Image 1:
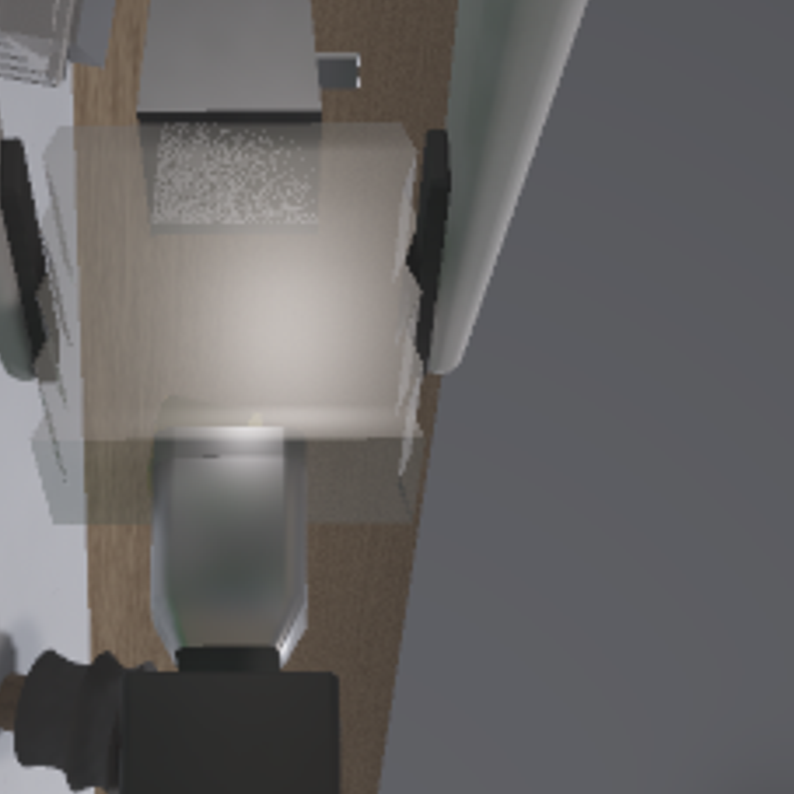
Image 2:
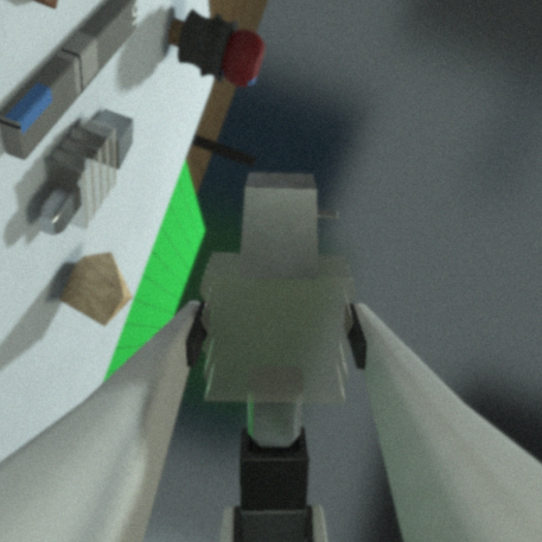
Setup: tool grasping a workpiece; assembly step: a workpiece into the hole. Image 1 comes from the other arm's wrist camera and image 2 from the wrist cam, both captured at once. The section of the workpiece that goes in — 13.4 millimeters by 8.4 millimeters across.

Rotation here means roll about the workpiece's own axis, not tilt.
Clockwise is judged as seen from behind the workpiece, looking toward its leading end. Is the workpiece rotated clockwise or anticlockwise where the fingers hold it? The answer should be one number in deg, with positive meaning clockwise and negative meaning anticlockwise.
0
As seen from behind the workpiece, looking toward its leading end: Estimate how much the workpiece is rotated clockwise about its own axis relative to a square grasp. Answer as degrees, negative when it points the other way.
0
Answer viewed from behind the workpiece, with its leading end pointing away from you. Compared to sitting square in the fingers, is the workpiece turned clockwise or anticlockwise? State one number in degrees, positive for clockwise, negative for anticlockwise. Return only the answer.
0
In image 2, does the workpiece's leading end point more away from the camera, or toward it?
away
